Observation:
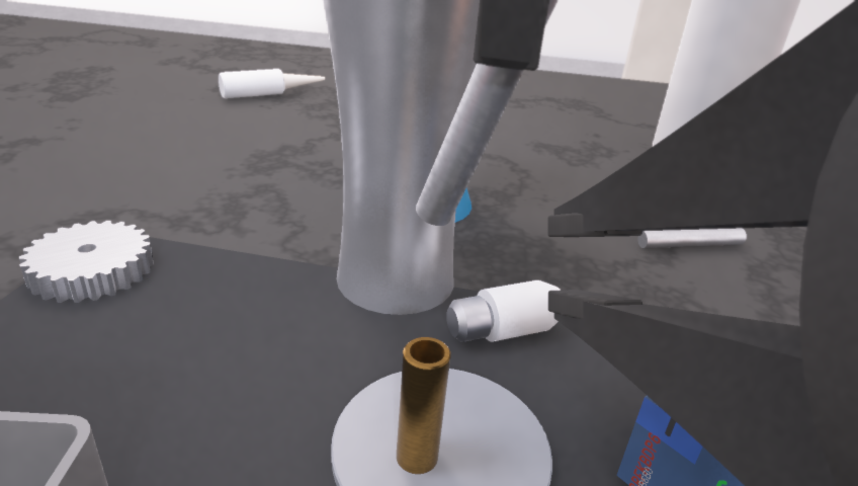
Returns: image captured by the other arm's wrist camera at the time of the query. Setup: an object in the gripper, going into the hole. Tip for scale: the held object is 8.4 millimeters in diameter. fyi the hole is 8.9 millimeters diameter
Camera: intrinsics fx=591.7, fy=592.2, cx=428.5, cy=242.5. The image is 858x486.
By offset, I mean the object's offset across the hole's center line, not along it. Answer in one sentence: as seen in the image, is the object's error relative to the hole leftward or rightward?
Its error is leftward.

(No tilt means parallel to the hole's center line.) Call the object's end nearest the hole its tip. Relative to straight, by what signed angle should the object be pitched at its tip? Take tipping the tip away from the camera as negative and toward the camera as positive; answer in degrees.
+12°

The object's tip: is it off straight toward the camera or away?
Away, by 12°.

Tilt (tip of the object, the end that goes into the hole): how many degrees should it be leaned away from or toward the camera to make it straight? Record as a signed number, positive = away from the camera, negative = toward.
-12°

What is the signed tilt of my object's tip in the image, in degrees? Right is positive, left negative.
-15°

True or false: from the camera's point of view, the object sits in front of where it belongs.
False
